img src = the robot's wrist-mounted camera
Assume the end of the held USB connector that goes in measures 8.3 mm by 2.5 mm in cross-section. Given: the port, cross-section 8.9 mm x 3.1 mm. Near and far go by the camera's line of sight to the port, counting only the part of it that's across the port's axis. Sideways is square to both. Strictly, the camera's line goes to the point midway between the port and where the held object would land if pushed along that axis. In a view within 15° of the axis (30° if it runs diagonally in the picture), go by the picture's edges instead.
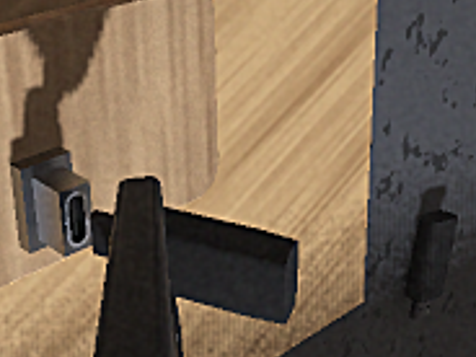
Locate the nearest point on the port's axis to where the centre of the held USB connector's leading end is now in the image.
(91, 228)
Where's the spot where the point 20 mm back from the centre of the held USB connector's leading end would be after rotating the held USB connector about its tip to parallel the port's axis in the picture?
(175, 281)
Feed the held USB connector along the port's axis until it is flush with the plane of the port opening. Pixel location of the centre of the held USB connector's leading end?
(79, 223)
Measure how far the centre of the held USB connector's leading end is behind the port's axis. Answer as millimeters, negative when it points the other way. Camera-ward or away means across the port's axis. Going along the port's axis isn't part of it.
0.9
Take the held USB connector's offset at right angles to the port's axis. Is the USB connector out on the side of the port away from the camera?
Yes
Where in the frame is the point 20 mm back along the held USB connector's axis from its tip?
(209, 261)
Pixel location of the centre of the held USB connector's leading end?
(94, 232)
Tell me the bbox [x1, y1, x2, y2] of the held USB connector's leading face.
[89, 209, 98, 254]
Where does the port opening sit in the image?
(77, 219)
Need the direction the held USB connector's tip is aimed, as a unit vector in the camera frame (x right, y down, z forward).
[-0.90, -0.17, 0.40]
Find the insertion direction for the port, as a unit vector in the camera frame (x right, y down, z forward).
[-0.63, -0.25, 0.73]
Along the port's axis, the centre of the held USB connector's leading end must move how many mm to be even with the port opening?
4.0 mm
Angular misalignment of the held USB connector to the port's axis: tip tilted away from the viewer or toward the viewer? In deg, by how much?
20° toward
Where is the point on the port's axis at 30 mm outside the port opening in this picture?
(201, 295)
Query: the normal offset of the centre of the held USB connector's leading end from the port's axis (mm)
1.0
